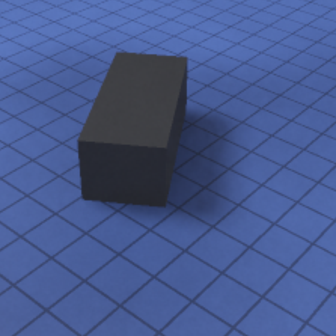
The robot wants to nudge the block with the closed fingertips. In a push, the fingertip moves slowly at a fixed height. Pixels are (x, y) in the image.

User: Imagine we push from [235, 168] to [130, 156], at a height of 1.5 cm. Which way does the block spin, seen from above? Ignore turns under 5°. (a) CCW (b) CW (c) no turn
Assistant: b
